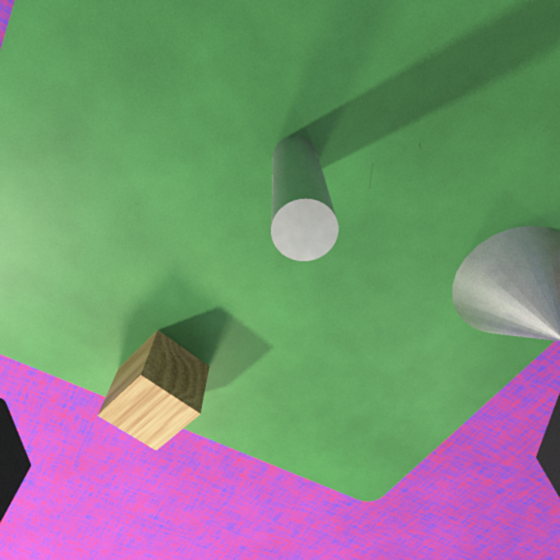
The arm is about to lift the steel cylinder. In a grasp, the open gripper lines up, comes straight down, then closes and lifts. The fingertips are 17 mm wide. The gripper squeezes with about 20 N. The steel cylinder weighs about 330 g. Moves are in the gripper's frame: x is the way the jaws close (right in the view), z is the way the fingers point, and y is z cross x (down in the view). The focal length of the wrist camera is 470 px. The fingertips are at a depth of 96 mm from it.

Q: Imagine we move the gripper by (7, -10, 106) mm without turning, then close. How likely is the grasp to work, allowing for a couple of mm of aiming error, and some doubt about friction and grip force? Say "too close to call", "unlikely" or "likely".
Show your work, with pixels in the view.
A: Open fingertips: (160, 203) and (435, 199)
Their height above the table: 73 mm
Way in: clear.
The fingers overlap it by 23 mm from their tips.
Width at the pads: 23 mm
Once gripped, the pads press on it head-on.
Weight: about 330 g
Center of mass: (298, 187), 3 mm horizontally from the middle of where it's gripped
The pads can hold that.
Answer: likely

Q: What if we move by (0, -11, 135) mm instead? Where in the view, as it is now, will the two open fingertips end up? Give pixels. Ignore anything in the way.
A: (157, 179) and (400, 175)

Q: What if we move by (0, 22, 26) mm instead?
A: (88, 415) and (476, 409)
